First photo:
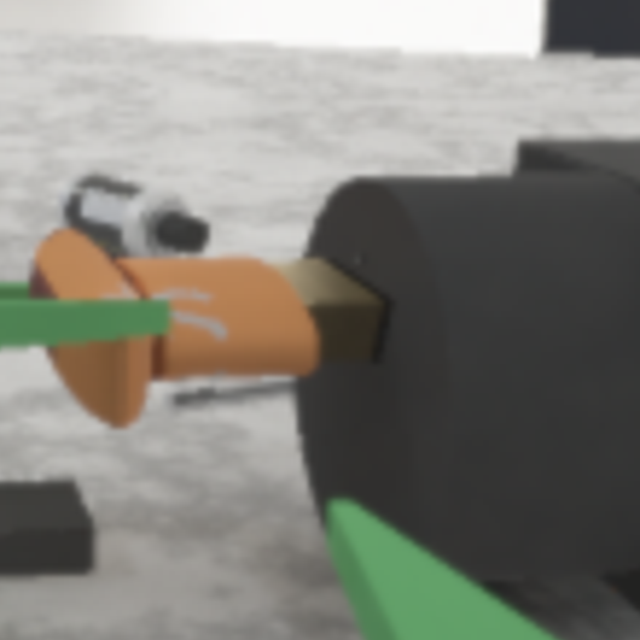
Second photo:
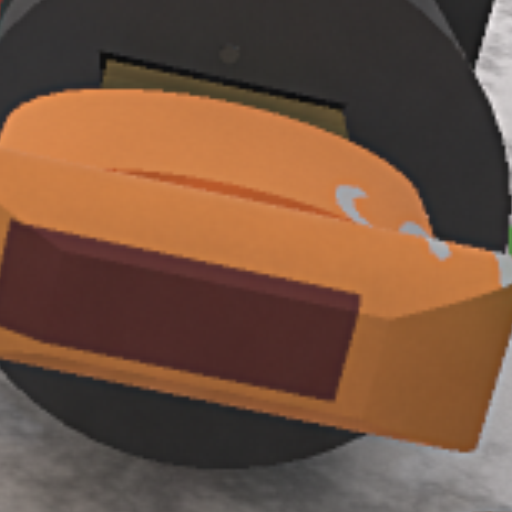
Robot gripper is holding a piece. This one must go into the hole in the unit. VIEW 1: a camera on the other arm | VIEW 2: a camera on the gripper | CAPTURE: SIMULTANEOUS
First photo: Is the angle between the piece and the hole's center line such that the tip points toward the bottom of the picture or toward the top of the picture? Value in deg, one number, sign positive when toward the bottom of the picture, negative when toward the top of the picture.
0
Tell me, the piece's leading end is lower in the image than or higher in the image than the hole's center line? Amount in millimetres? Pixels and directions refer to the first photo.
higher, 0.4 mm
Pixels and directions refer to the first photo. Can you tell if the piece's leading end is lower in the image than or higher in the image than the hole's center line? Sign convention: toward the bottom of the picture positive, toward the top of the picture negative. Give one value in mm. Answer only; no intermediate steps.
-0.4
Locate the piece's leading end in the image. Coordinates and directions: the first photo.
(350, 310)
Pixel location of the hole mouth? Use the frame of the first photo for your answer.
(356, 312)
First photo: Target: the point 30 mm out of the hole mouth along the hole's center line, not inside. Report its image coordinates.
(172, 318)
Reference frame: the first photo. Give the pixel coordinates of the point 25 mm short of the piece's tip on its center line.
(197, 315)
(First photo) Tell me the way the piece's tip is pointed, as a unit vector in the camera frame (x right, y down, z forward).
[0.98, -0.03, 0.18]
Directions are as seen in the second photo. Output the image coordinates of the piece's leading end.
(214, 125)
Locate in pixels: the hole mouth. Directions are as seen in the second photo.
(211, 125)
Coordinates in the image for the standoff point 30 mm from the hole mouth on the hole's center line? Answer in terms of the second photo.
(210, 235)
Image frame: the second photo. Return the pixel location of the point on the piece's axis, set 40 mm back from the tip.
(214, 284)
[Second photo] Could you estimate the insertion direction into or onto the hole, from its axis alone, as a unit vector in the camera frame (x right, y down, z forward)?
[0.00, -0.25, 0.97]
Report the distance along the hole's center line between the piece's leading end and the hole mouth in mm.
1.1 mm
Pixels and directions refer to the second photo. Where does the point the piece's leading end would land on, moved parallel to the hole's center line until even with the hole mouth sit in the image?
(214, 122)
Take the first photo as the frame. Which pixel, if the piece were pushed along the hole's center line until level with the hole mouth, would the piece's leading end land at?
(357, 309)
